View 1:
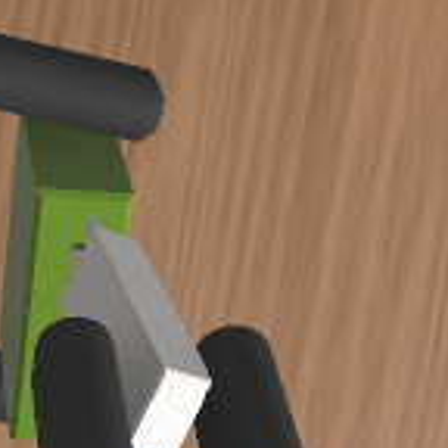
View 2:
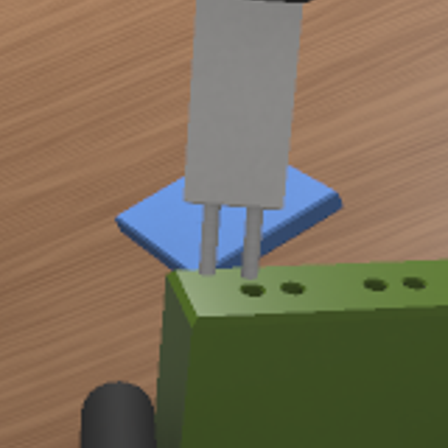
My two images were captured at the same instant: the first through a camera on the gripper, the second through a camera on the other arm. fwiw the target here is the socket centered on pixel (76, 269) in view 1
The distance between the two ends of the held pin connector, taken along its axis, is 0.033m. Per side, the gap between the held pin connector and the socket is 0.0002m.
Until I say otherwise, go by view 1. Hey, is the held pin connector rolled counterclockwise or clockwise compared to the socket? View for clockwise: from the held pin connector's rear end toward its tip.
Clockwise
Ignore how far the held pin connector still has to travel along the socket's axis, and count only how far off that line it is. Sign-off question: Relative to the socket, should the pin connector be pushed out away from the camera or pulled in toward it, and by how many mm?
Out away from the camera, 4 mm
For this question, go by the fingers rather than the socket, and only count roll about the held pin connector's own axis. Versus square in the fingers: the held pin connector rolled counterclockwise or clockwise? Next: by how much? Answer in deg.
Clockwise, 18 deg
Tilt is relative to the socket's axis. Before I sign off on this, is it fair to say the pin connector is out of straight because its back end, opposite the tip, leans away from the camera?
Yes
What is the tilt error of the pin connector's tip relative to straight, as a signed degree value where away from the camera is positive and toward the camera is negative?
-3°
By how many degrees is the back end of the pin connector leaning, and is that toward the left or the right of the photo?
6°, toward the right.
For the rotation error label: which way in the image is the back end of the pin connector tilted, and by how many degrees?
Right, 6°
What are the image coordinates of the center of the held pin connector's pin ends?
(83, 238)
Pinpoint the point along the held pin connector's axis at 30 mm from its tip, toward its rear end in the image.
(159, 398)
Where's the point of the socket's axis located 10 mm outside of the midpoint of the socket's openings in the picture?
(86, 316)
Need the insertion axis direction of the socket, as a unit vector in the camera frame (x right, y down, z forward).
[-0.02, -0.49, 0.87]
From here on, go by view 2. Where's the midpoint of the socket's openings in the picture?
(272, 289)
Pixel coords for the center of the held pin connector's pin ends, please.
(228, 274)
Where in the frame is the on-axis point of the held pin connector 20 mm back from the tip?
(247, 29)
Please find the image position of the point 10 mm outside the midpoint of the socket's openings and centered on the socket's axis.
(286, 178)
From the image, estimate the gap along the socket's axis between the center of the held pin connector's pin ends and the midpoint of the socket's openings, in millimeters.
1 mm
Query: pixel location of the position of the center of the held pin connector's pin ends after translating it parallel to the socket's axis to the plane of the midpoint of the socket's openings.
(226, 290)
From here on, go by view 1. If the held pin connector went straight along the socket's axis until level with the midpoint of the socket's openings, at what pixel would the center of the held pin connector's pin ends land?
(82, 232)
